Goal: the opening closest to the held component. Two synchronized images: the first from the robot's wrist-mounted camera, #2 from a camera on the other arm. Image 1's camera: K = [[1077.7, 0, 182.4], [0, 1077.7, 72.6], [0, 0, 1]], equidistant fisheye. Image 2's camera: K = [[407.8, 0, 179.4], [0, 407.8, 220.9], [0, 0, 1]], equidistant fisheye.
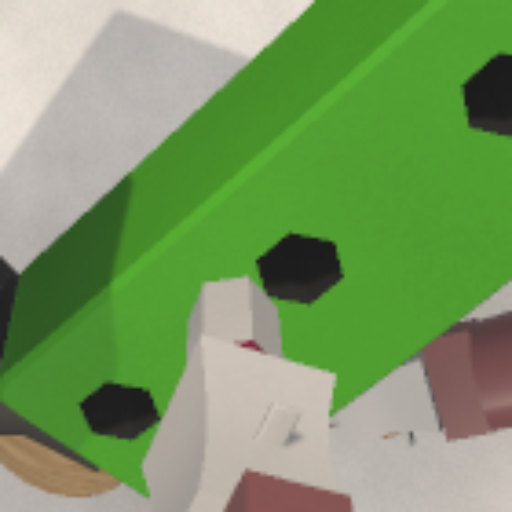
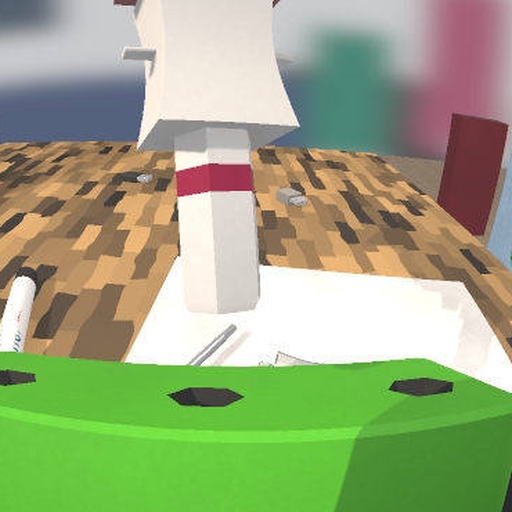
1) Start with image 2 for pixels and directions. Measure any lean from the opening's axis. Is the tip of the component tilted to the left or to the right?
The tip is tilted to the right.
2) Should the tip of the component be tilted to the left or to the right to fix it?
The tip should be tilted to the left.
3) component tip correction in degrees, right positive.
-3
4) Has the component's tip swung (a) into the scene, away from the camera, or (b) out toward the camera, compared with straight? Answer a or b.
a
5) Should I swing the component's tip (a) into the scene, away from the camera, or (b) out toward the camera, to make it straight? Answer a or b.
b
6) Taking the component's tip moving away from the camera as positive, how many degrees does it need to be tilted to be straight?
-5°
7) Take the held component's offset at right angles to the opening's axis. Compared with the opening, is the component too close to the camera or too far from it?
Too close
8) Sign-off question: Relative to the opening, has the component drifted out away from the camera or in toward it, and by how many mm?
In toward the camera, 8.9 mm
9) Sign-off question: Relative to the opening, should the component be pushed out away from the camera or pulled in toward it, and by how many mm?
Out away from the camera, 8.9 mm
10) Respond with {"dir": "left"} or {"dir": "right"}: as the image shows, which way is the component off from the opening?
{"dir": "right"}
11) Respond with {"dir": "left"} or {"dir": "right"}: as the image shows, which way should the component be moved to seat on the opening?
{"dir": "left"}
